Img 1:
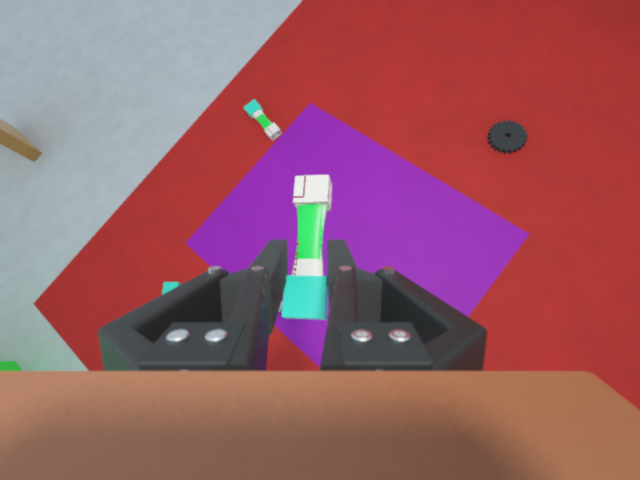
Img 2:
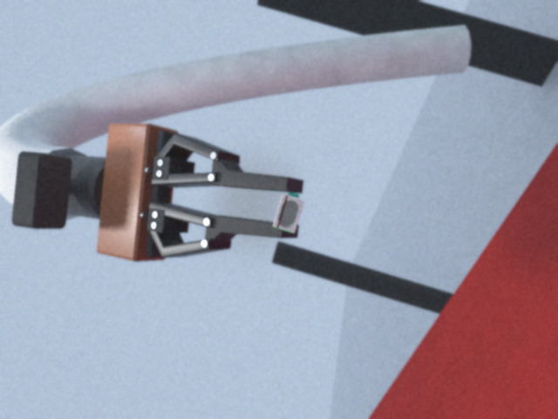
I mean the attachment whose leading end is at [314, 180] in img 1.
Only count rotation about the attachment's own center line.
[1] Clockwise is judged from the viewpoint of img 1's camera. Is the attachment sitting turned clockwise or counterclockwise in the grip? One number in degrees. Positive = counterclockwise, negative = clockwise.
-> 11
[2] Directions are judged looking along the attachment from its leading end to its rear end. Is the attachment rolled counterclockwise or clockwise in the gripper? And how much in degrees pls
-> 11° clockwise
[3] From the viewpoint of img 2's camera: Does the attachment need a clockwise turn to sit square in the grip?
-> no
